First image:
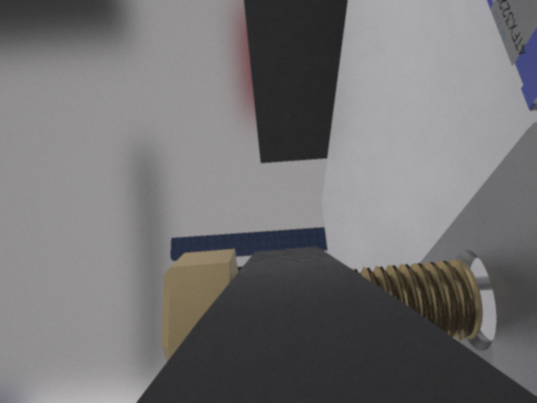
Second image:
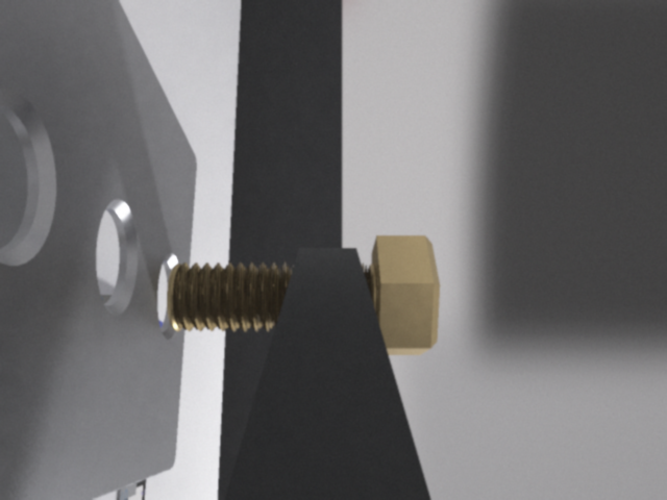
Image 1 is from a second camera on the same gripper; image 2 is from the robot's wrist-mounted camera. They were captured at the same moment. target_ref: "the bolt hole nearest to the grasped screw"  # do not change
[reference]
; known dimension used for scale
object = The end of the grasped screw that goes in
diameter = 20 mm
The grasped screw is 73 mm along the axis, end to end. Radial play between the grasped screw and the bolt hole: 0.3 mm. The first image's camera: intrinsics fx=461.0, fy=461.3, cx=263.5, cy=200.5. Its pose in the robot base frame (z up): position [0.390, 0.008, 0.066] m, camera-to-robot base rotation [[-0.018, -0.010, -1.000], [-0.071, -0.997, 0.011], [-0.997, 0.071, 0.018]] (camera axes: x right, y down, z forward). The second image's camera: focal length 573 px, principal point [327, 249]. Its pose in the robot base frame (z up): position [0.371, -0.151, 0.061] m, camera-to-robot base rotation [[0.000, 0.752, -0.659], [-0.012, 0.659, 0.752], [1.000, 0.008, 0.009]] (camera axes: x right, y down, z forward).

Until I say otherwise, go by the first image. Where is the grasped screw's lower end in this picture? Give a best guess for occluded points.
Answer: [465, 298]
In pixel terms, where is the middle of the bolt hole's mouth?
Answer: [471, 299]
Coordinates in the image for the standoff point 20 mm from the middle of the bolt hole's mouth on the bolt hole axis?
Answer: [391, 304]
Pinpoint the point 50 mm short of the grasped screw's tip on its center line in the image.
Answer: [265, 314]
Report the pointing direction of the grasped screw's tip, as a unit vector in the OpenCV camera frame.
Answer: [1.00, -0.08, -0.02]
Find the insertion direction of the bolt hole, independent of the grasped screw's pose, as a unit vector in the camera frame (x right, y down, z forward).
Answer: [1.00, -0.07, -0.02]
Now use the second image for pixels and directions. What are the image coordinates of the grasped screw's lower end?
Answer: [175, 296]
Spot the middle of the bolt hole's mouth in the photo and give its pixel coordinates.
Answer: [170, 295]
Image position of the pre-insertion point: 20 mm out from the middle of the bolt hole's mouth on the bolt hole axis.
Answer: [240, 296]
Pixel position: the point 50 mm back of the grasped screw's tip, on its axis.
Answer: [350, 296]
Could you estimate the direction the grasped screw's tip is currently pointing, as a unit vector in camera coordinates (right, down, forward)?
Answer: [-1.00, 0.00, 0.00]
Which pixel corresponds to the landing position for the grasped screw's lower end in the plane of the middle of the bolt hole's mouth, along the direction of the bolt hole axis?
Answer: [170, 296]
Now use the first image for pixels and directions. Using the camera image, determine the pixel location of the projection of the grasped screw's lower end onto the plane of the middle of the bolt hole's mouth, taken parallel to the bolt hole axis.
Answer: [472, 298]
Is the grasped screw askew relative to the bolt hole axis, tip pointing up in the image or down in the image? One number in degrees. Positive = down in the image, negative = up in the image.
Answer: -1
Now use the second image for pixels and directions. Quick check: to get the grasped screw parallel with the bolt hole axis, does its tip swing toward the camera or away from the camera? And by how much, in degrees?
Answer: toward, 1 degree
